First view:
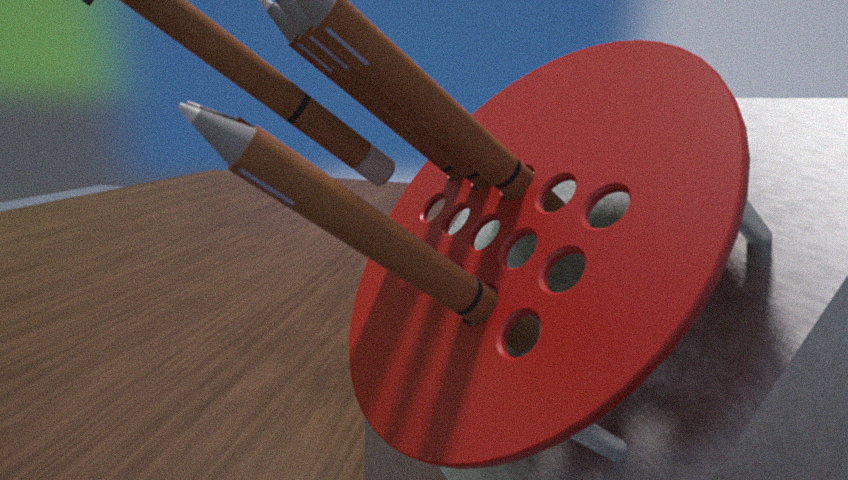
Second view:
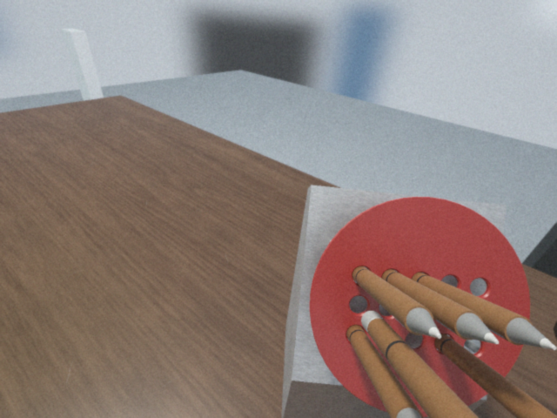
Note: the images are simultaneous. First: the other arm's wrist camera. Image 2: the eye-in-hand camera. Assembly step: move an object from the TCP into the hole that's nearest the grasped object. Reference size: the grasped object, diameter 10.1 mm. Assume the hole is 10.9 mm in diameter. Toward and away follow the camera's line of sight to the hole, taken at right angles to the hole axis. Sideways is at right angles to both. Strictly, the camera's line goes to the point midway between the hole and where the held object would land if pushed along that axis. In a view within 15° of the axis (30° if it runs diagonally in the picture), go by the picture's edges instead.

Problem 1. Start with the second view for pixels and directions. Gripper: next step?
It's lined up and straight, so push it straight in.
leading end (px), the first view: (387, 175)
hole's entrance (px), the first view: (432, 207)
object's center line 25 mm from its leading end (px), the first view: (324, 128)
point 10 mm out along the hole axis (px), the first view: (411, 191)
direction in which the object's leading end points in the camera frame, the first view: [0.72, 0.50, 0.48]
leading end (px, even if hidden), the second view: (370, 319)
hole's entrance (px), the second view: (359, 305)
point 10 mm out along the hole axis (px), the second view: (364, 311)
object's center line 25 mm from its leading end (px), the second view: (389, 343)
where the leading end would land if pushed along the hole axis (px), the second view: (359, 306)
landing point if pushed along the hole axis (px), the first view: (431, 208)
